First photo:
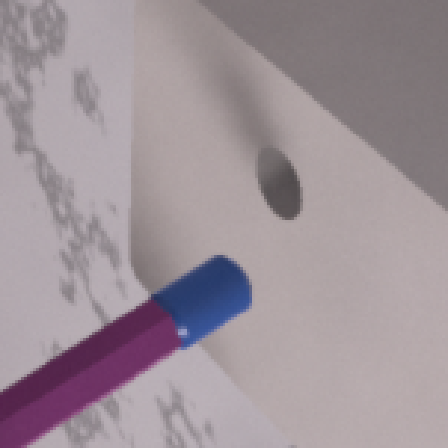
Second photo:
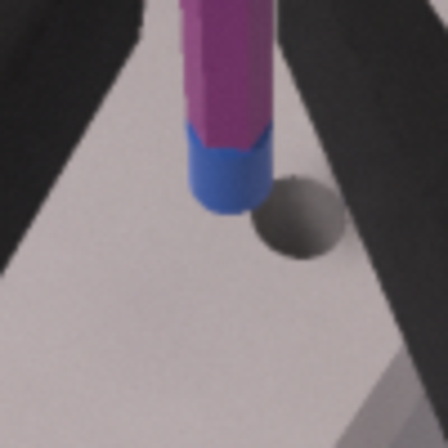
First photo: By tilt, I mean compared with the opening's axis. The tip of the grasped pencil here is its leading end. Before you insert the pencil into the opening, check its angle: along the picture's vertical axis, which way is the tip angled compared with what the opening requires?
Up
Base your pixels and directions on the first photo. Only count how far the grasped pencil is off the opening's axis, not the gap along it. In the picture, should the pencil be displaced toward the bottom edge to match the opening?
No
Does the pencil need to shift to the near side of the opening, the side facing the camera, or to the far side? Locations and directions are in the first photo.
far
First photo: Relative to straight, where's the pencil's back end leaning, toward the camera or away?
It's leaning away from the camera.
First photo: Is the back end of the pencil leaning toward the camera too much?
No
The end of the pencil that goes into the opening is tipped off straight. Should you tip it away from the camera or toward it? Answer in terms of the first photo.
away
